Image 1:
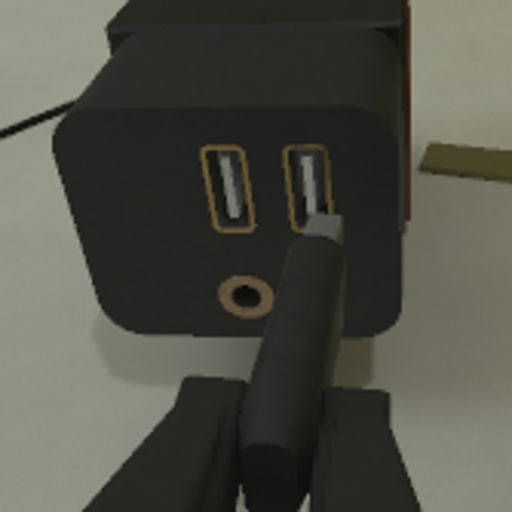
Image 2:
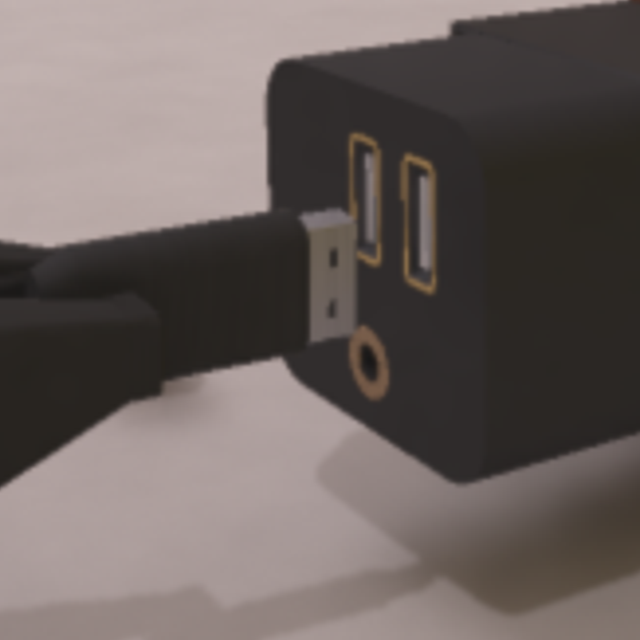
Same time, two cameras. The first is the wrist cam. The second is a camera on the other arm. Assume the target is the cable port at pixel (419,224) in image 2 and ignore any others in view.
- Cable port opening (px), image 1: (309, 190)
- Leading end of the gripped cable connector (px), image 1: (325, 253)
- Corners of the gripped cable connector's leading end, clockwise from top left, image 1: (308, 211), (343, 214), (340, 292), (308, 288)
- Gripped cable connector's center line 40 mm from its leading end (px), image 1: (282, 432)
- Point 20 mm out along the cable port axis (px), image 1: (296, 253)
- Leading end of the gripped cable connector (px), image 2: (347, 271)
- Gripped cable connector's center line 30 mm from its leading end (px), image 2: (158, 306)
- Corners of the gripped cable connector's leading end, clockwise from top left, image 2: (339, 207), (358, 221), (356, 335), (337, 319)
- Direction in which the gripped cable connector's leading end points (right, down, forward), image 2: [0.86, -0.15, 0.50]
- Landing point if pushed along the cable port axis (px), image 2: (434, 253)
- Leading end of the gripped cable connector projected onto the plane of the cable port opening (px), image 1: (332, 204)
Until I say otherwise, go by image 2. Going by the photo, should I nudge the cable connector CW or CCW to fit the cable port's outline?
Nudge it 4.9° CCW.
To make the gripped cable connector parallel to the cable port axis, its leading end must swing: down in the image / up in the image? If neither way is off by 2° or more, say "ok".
ok
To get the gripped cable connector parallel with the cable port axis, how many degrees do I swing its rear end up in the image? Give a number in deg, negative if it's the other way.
-1.1
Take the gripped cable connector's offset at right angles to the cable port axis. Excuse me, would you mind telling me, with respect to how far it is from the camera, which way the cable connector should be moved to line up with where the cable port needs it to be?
Farther from the camera
